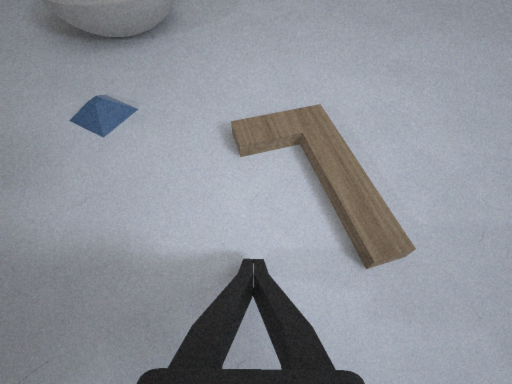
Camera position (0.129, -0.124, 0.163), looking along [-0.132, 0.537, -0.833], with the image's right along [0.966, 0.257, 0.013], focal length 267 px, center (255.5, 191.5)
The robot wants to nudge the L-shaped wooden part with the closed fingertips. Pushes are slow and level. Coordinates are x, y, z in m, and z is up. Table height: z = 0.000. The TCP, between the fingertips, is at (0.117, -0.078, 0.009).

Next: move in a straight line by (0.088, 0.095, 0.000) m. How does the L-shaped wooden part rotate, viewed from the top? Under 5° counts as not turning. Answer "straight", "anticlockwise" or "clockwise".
anticlockwise
